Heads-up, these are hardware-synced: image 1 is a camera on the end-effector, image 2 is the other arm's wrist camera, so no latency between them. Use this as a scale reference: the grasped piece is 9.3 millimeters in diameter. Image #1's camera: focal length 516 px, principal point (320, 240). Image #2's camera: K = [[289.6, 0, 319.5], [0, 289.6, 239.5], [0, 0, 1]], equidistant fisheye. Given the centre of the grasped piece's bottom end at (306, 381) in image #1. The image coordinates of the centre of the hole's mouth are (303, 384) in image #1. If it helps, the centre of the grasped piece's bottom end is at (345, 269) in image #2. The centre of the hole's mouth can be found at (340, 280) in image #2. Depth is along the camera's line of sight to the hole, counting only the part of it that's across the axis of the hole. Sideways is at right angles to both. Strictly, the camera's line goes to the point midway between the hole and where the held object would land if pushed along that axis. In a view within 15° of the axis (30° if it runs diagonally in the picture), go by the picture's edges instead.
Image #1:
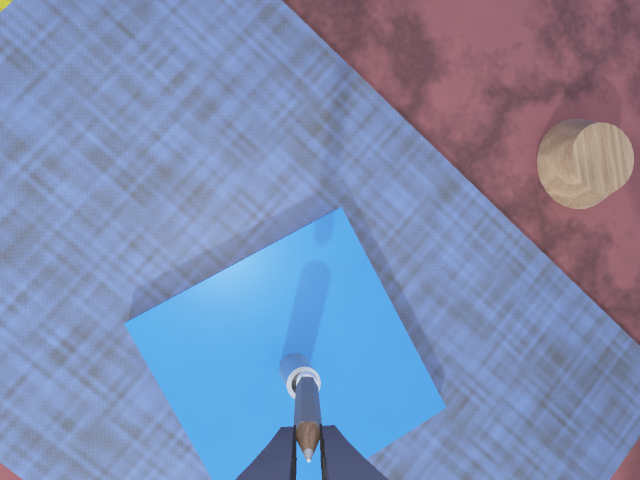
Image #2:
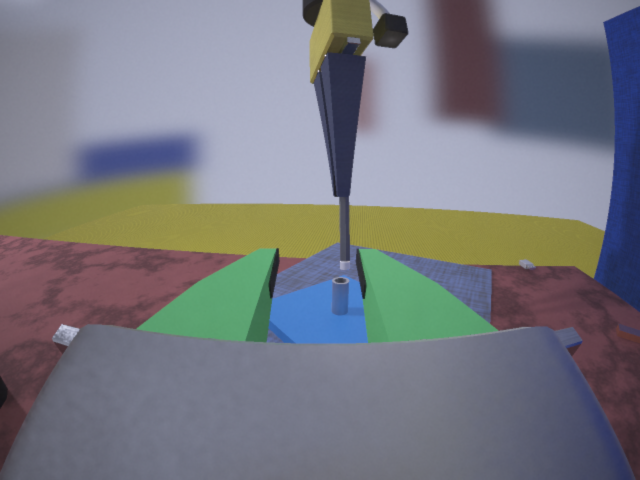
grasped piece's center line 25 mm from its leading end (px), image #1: (307, 397)
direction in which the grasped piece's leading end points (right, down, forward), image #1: [-0.03, 0.02, 1.00]
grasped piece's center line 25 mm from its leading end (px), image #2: (344, 242)
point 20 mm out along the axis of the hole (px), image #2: (341, 260)
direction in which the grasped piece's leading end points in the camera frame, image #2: [0.02, 0.99, 0.14]
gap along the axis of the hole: 10 mm
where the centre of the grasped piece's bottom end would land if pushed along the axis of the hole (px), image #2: (344, 280)
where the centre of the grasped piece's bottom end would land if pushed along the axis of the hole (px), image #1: (303, 375)

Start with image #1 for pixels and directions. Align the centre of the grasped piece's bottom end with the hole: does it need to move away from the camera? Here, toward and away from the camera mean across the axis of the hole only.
yes

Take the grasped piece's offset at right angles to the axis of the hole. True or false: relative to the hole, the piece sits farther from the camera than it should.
False

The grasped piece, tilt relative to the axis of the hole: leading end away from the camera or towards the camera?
away

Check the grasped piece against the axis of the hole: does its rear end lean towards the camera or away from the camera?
towards

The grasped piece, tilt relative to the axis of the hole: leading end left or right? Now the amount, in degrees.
7° right
